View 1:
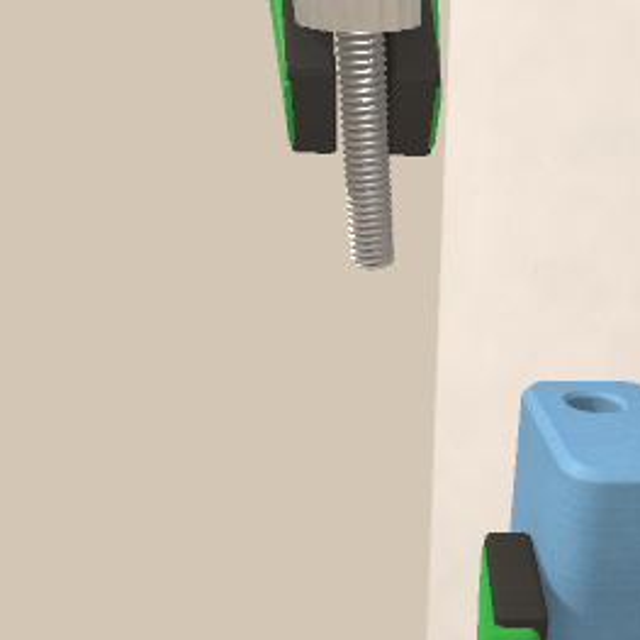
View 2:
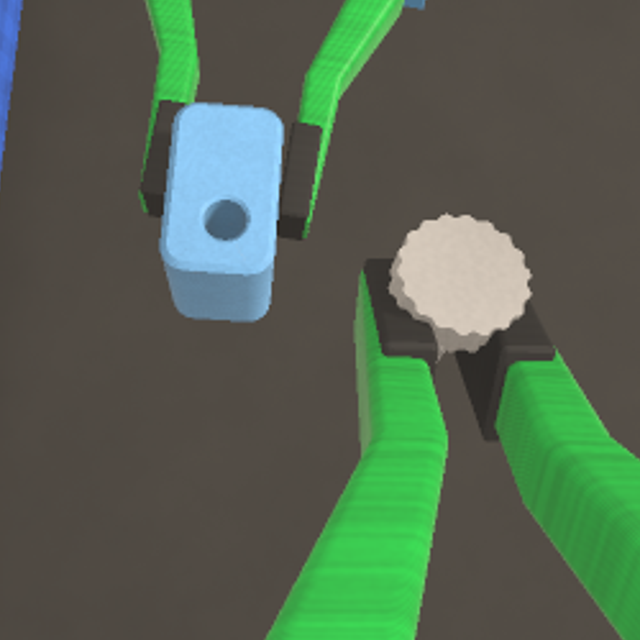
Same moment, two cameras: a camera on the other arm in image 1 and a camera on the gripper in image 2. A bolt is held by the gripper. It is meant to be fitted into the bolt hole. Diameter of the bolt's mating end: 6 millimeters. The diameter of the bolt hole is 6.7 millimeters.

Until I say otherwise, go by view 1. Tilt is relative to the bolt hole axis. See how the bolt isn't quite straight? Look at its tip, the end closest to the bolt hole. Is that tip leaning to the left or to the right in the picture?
Right
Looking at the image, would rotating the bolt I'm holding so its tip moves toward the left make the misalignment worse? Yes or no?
No
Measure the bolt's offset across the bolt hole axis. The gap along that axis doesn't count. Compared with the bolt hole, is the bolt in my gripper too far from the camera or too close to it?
It's too far from the camera.
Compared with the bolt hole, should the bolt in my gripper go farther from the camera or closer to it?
It should go closer to the camera.
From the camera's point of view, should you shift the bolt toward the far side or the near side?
The near side
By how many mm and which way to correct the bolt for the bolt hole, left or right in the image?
29.5 mm right
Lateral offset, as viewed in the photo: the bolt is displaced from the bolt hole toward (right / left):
Left
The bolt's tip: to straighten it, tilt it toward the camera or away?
Toward, by 10°.
